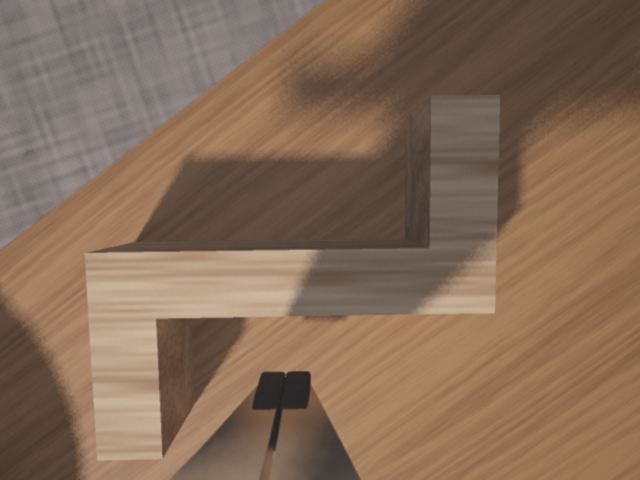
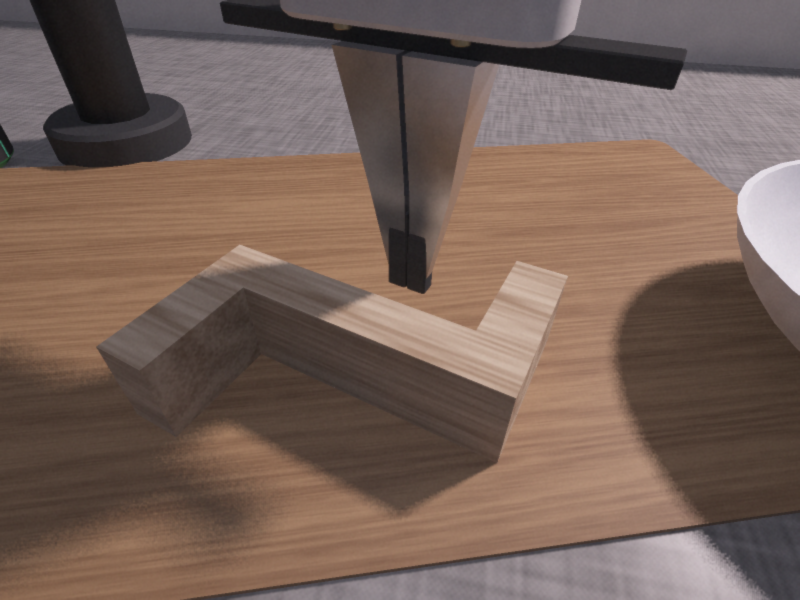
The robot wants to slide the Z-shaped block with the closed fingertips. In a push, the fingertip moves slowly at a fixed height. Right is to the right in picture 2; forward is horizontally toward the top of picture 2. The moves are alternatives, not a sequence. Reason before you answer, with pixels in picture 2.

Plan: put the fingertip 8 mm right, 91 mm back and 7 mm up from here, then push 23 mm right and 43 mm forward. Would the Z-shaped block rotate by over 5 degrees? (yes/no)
Center of mass: (356, 343)
Path: (449, 500) to (512, 364)
Looking along the push, its line passes 53 mm right of the center of mass.
Pushing on the right turns it counterclockwise.
Answer: yes

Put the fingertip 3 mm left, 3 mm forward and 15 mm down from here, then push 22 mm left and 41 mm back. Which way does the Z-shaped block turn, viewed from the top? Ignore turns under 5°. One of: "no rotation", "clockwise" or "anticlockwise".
Center of mass: (356, 343)
Path: (402, 306) to (342, 382)
The line of the push goes through the center of mass.
That leaves almost no lever to turn it.
Answer: no rotation
